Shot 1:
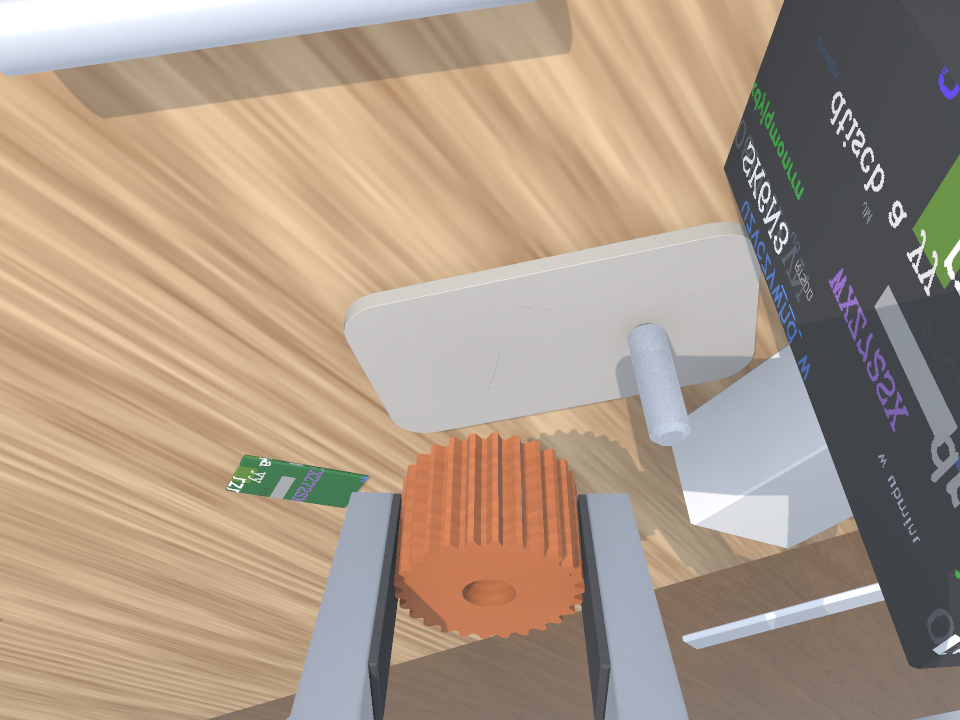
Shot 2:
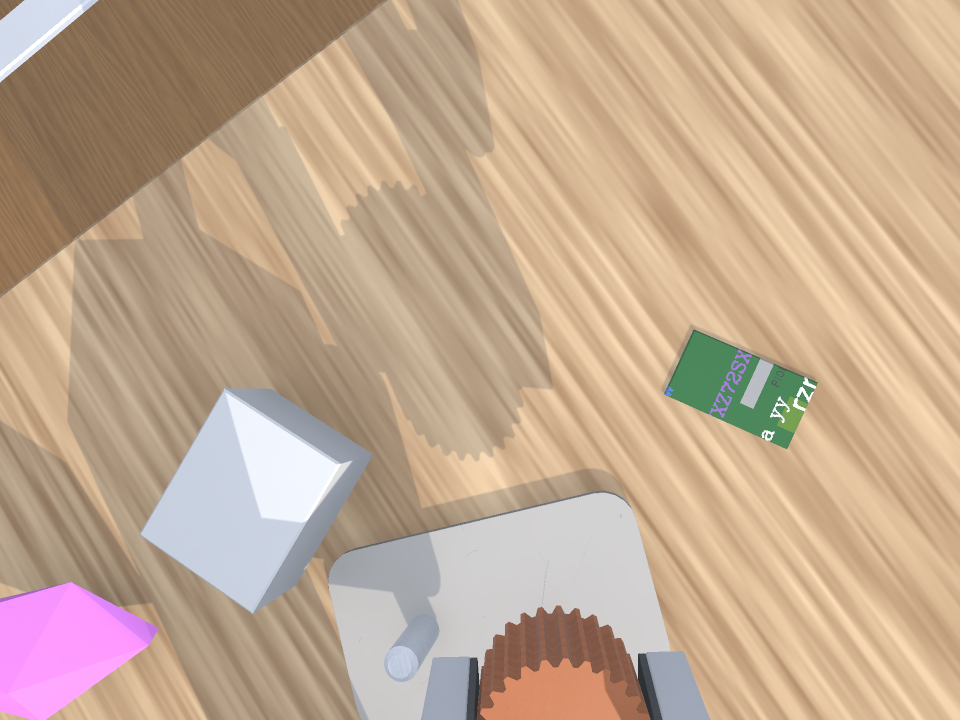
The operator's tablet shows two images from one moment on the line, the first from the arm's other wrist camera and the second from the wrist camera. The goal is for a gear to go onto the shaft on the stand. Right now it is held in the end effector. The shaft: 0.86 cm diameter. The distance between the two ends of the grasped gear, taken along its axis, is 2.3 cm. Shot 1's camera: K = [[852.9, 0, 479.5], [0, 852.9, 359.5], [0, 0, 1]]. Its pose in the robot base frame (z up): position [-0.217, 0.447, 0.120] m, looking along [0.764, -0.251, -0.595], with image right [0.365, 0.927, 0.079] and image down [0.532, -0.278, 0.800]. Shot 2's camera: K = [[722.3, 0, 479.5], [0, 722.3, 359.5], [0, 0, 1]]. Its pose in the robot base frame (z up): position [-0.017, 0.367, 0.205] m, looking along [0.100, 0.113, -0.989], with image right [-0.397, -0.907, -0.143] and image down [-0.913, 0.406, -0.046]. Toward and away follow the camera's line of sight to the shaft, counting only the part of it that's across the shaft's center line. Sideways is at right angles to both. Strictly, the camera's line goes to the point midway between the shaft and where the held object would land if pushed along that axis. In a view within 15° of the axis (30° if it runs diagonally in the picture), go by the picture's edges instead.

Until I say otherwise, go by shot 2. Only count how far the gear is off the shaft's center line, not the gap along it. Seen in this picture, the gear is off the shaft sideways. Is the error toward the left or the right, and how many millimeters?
Toward the right, 35 mm
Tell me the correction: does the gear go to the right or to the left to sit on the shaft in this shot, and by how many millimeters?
To the left, 35 millimeters
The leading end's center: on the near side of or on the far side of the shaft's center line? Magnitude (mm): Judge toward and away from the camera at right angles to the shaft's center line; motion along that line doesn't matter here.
Near side, 16 mm
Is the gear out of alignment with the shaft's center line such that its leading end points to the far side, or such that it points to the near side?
Near side
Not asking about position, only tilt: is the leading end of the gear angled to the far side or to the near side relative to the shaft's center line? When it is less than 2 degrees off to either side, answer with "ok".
Near side
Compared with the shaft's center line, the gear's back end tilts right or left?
Right
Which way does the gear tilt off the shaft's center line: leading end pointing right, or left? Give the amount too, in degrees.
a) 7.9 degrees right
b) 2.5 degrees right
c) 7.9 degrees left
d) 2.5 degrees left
c
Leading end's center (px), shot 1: (489, 488)
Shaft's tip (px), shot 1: (671, 438)
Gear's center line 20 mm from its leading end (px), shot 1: (489, 577)
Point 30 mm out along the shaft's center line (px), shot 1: (706, 577)
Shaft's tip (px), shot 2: (399, 666)
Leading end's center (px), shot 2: (557, 679)
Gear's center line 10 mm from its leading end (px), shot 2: (560, 705)
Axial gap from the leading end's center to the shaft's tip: 8 mm
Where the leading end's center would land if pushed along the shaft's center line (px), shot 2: (558, 666)
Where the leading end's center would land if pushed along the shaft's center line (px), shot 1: (486, 452)
